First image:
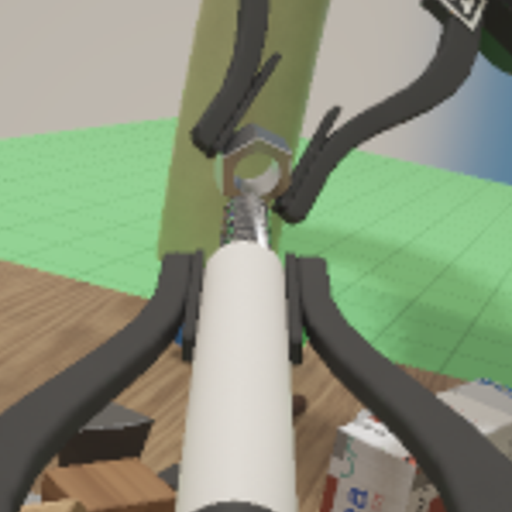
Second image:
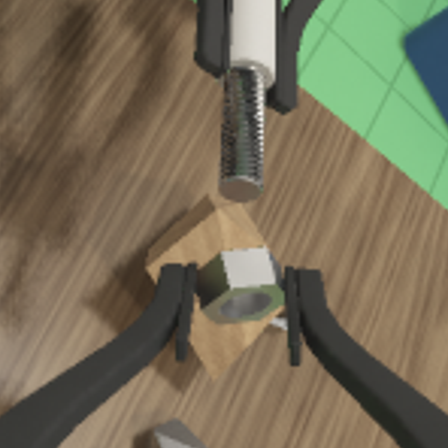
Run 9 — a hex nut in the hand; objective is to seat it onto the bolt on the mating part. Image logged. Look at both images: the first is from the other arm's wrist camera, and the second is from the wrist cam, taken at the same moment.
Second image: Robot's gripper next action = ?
Tilt the hex nut's tail end 14° to the left, pivoting on its leading end. Shift the hex nut 3.0 mm away from the viewer. Then guide it straight on.
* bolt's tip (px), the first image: [246, 215]
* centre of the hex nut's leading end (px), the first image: [256, 174]
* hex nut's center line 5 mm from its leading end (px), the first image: [252, 165]
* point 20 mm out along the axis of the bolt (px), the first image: [247, 184]
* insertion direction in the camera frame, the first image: [-0.03, 0.38, -0.92]
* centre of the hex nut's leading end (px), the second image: [236, 268]
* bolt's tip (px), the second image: [240, 191]
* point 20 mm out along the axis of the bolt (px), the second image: [237, 272]
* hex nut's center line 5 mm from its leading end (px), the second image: [242, 289]
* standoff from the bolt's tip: 20.7 mm
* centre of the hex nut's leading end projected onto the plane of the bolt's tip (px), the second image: [239, 183]
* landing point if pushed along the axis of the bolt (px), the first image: [256, 205]
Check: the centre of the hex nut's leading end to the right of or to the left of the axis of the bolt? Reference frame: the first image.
right
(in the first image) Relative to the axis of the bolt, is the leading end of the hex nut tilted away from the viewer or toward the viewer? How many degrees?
away, 9°
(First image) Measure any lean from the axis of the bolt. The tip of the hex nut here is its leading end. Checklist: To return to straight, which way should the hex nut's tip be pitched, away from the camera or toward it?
The tip should be pitched 9° toward the camera.
